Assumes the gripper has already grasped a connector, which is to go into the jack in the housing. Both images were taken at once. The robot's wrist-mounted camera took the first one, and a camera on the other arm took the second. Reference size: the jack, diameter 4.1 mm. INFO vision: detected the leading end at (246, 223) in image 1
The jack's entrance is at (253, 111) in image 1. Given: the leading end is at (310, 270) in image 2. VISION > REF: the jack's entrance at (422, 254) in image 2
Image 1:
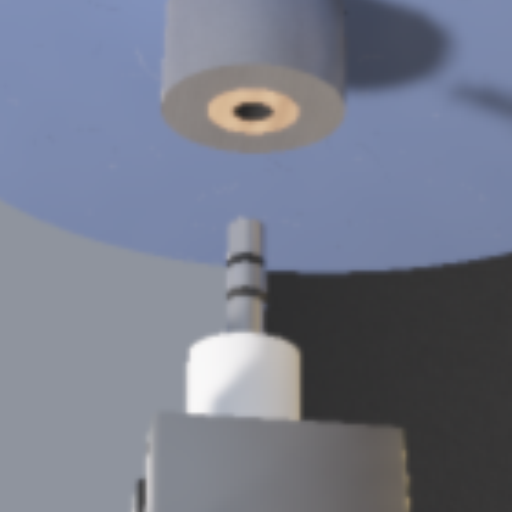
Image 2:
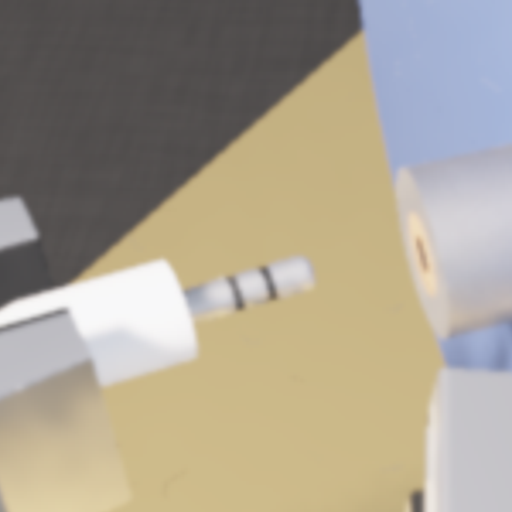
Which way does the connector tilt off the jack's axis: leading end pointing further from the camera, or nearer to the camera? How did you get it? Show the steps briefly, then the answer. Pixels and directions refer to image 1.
If it were straight, the connector would be seen about 66° from end-on
It's seen about 60° from end-on
Its back end leans 66 - 60 = 6° nearer to the camera, so its leading end points further from the camera
Answer: further

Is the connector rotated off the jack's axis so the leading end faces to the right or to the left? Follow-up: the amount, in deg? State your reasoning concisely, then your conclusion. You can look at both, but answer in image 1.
Leading end at (246, 223)
10 mm back along its center line: (245, 316)
If it were straight, that would be at (244, 320)
The difference has a component of 0.3 px to the right
At about 10.81 px/mm, that's 0.3 / 10.81 = 0.0 mm
Its back end leans asin(0.0 / 10) = 0° that way
Answer: 0°

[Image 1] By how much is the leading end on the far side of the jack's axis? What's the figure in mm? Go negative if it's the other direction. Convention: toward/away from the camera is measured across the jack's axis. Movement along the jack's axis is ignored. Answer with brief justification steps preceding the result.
Image 1: leading end at (246, 223), jack at (253, 111)
Image 2: leading end at (310, 270), jack at (422, 254)
Let g be the gap along the axis, d the offset away from image 1's camera, and s the offset to the right in image 1
s ≈ -0.4 mm
In image 1 it looks 10.8 mm out along the axis: 0.87 g + 0.49 d = 10.8
In image 2 it looks -1.0 mm across the axis (down is positive): -0.54 d + 0.84 s = -1.0
Solving: g = 11.7 mm, d = 1.2 mm
Answer: 1.2
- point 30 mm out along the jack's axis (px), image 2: (135, 323)
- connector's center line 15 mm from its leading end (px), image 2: (169, 312)
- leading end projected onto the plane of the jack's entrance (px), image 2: (418, 245)
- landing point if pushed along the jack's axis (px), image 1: (249, 117)

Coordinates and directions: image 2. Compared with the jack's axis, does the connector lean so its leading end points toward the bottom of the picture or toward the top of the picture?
up

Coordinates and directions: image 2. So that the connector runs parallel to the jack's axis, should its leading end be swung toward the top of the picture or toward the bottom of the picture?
down
